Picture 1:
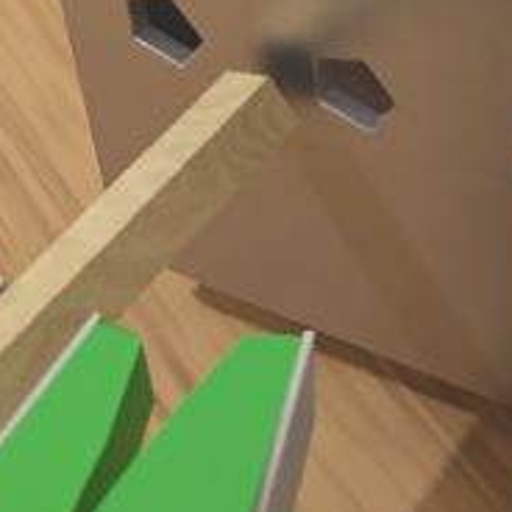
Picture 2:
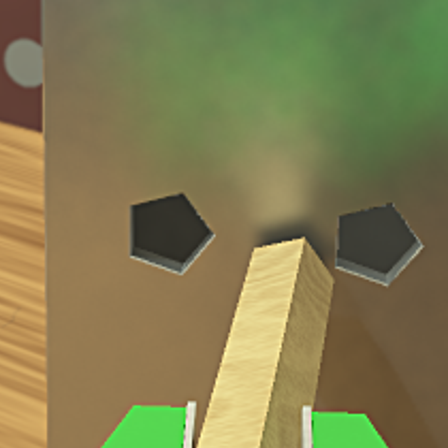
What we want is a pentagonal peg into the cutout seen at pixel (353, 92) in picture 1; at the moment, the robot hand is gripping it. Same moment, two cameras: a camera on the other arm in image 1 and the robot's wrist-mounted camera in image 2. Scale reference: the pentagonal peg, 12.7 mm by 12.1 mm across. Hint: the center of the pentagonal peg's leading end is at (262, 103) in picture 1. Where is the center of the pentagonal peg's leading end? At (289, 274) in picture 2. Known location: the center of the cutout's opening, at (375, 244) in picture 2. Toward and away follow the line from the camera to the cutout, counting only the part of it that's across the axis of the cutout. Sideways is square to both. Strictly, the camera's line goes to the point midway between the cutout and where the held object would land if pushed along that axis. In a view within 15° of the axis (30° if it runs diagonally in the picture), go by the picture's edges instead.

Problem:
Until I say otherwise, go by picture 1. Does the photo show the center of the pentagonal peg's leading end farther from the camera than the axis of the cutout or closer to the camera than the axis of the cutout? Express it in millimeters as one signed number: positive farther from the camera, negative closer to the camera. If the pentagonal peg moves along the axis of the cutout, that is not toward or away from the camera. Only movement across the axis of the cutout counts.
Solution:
9.9
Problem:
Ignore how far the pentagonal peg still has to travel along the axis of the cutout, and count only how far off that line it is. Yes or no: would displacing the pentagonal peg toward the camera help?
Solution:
Yes
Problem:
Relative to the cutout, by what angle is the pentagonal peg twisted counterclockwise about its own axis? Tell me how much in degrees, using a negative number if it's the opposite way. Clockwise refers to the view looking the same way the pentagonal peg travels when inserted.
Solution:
0
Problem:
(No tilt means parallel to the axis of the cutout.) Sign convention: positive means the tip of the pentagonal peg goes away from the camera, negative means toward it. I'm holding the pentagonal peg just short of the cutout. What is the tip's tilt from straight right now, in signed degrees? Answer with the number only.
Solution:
-3
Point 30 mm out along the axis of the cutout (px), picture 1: (233, 246)
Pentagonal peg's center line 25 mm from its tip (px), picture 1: (147, 223)
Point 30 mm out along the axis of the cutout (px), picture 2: (381, 343)
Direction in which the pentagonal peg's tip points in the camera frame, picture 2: [0.14, -0.28, 0.95]
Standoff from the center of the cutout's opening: 3.7 mm
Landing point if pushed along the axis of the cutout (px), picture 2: (290, 263)
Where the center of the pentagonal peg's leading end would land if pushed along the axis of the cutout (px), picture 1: (276, 86)
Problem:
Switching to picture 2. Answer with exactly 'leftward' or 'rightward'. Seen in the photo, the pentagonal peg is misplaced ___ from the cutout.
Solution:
leftward
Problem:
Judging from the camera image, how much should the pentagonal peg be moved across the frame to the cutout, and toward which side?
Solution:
12.8 mm toward the right
